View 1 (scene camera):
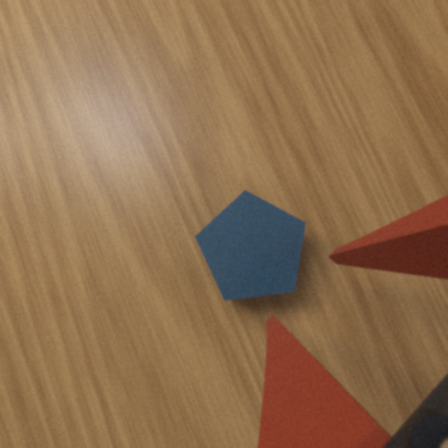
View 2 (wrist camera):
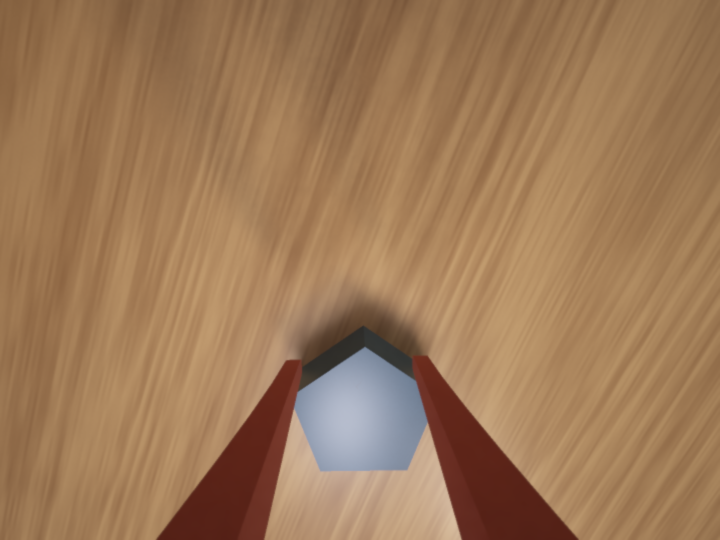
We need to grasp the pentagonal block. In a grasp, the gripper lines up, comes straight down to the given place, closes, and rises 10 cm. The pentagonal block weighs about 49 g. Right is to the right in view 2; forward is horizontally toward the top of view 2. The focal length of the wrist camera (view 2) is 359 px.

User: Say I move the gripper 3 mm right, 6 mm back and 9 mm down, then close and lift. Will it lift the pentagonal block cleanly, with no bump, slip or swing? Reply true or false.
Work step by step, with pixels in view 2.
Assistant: Open fingertips: (313, 368) and (416, 365)
Their height above the table: 26 mm
Way in: clear.
Between the pads: nothing. They close 4 mm short of it.
Answer: false
